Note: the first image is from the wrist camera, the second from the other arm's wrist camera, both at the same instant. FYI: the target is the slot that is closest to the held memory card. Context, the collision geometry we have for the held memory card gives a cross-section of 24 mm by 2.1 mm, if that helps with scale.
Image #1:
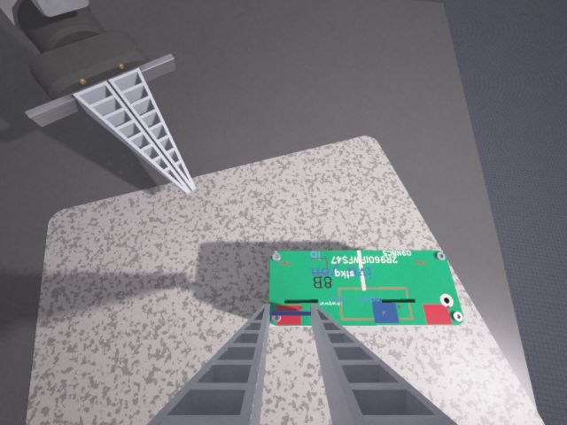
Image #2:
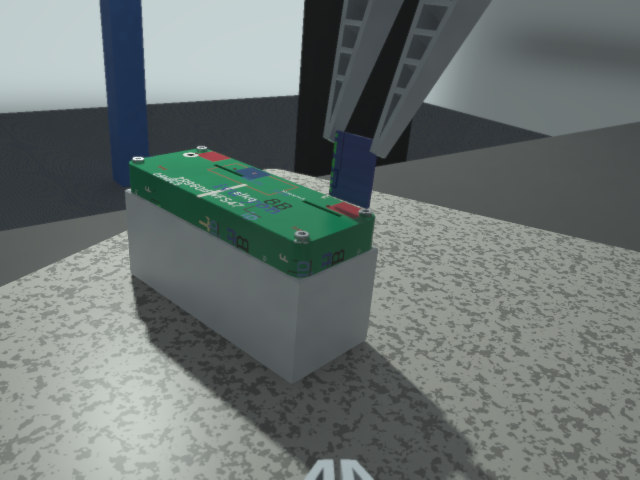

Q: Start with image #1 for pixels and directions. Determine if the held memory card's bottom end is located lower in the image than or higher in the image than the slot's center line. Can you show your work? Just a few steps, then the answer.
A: Lower end at [288, 312], slot at [301, 301]
Gap along the axis ≈ 4.6 mm
Pushed straight in, it lands at [288, 312]
Its miss has a component of 11.7 px toward the bottom of the picture
Scale that way ≈ 1.49 px/mm
Offset = 11.7 / 1.49 = 7.9 mm
Answer: Lower
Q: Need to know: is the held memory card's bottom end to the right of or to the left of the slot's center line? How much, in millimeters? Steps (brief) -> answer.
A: Lower end at [288, 312], slot at [301, 301]
Gap along the axis ≈ 4.6 mm
Pushed straight in, it lands at [288, 312]
Its miss has a component of 13.4 px left
Scale that way ≈ 1.38 px/mm
Offset = 13.4 / 1.38 = 9.7 mm
Answer: Left, 9.7 mm
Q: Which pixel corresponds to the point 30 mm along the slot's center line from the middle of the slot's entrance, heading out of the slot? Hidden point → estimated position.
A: [304, 296]
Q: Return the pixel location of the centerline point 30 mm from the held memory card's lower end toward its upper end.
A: [290, 313]
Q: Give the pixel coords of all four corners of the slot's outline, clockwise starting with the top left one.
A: [284, 299], [317, 299], [317, 302], [284, 303]
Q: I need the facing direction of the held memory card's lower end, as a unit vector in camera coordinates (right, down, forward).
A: [-0.02, 0.37, 0.93]
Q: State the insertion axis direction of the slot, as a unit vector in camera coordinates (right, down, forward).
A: [0.00, 0.43, 0.90]
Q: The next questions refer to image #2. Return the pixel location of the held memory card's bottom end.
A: [348, 201]
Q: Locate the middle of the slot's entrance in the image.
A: [321, 208]
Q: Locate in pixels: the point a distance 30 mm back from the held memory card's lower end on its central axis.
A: [356, 139]
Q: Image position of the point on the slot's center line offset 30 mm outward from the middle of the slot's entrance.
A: [326, 147]
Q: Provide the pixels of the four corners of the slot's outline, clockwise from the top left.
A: [302, 201], [305, 200], [342, 215], [339, 216]
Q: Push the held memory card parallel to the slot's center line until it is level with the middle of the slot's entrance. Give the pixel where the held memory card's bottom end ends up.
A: [347, 210]
